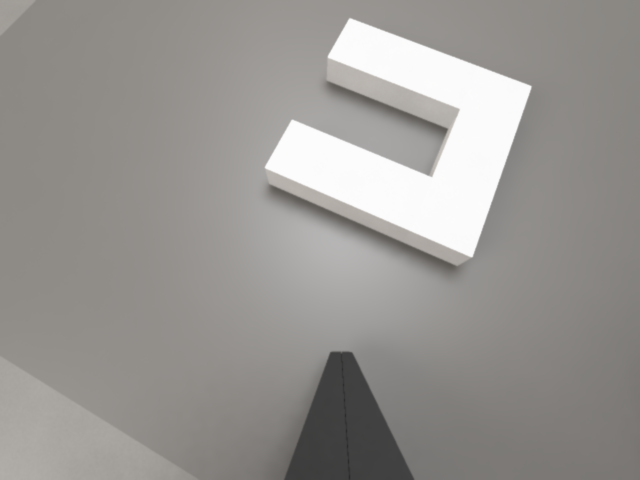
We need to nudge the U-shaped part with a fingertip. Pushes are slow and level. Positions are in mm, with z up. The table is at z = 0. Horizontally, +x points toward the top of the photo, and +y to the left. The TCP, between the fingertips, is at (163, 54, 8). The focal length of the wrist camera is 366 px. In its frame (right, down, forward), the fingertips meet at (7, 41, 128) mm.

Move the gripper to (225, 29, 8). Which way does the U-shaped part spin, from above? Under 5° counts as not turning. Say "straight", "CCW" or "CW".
straight
